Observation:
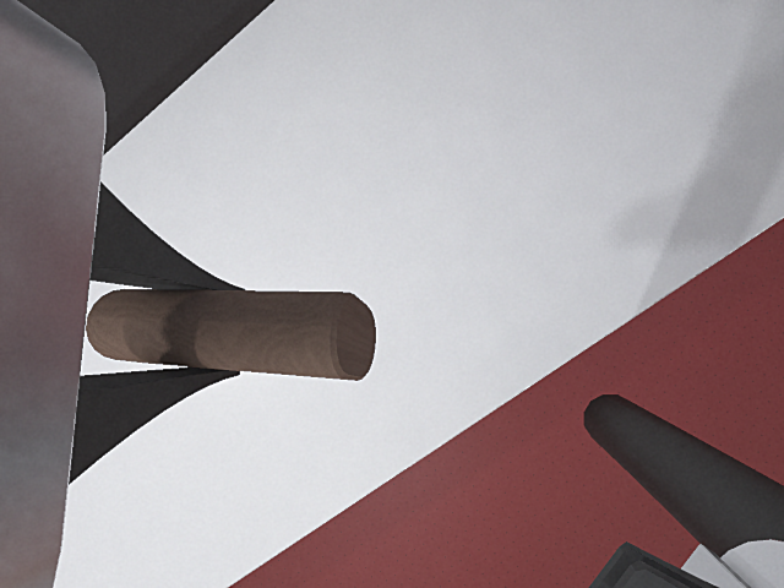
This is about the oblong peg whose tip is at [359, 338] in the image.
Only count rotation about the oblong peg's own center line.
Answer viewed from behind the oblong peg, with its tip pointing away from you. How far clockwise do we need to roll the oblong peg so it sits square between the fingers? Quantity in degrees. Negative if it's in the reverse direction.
10

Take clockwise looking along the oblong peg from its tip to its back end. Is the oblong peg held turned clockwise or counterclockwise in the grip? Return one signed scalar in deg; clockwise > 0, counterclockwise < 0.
10

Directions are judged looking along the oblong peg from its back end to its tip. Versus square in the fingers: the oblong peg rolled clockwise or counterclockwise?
Counterclockwise
